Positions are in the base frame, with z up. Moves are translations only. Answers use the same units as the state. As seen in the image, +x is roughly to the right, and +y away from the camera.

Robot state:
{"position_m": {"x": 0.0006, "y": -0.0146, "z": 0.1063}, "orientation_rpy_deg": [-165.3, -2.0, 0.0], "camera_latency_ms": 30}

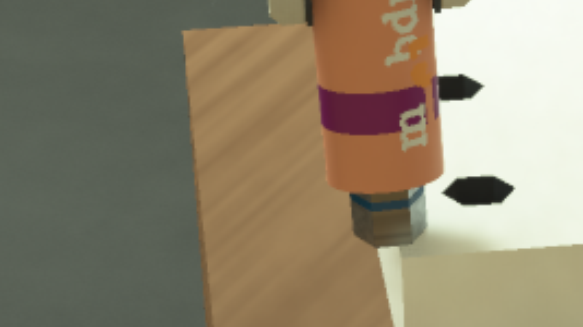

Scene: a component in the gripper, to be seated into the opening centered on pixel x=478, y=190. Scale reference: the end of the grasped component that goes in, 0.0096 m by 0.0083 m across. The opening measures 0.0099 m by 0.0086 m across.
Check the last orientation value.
[-165.3, -2.0, 0.0]

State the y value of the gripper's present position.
-0.0146 m

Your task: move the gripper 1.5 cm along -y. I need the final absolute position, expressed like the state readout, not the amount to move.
{"x": 0.0006, "y": -0.0296, "z": 0.1063}
